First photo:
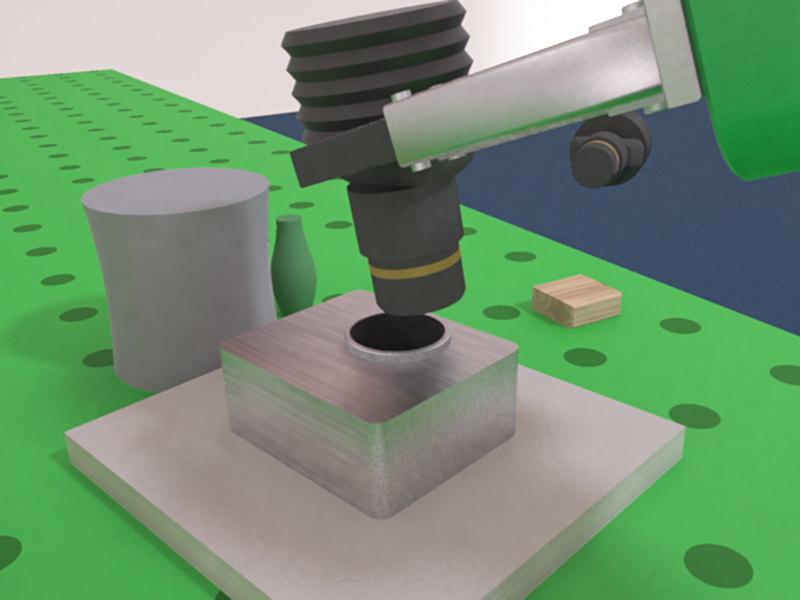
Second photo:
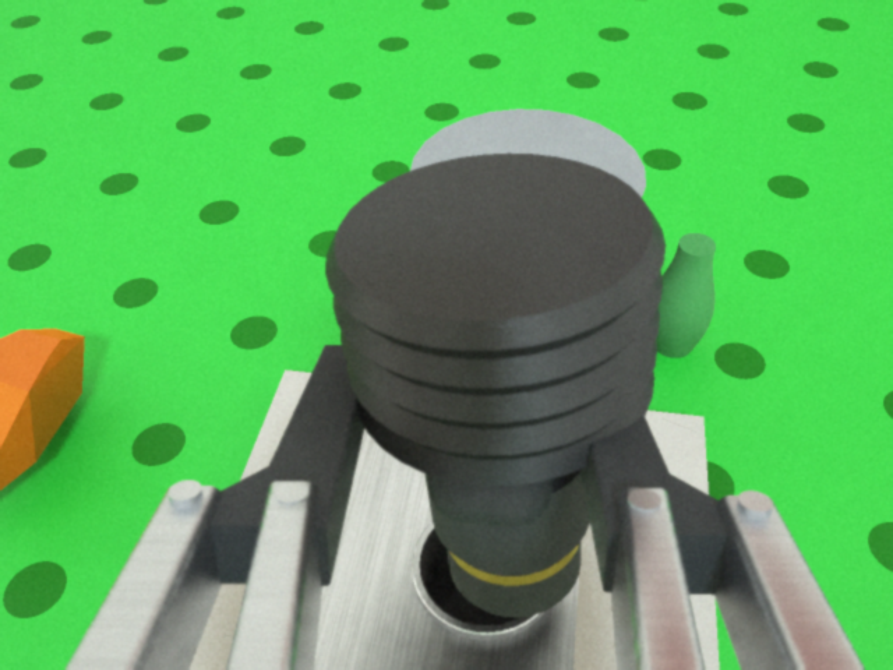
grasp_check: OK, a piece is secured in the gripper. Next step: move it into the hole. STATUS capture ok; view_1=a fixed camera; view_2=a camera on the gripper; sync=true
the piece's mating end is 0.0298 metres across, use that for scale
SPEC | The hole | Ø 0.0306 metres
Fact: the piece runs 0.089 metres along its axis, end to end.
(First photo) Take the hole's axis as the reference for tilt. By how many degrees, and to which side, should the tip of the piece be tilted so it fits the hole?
9° to the left

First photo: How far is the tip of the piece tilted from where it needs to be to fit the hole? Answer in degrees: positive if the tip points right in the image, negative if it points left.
+9°

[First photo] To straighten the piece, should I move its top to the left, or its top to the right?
Top to the right

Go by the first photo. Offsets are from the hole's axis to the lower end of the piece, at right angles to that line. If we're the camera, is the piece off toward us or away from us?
away from us

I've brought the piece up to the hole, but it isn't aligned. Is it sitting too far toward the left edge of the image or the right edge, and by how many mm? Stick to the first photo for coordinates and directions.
The right edge, 8.2 mm

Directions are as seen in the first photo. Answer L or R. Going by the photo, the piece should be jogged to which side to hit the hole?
L

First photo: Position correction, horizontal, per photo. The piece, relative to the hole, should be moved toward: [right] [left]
Left
